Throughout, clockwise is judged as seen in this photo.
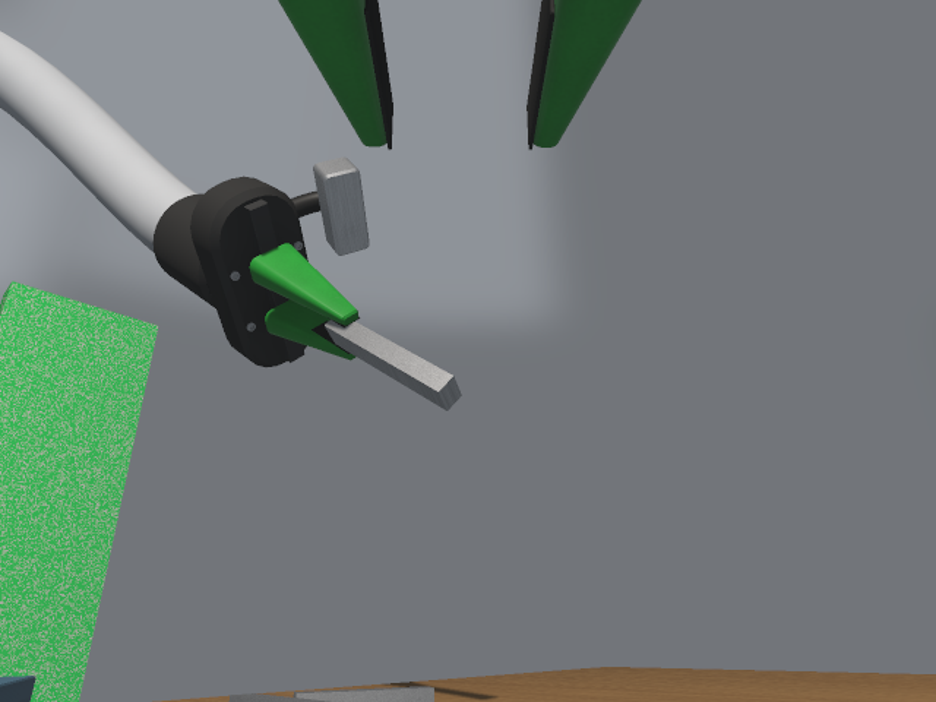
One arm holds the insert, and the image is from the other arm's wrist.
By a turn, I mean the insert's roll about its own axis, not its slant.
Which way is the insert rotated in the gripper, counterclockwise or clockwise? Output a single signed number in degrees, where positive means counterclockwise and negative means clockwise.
15
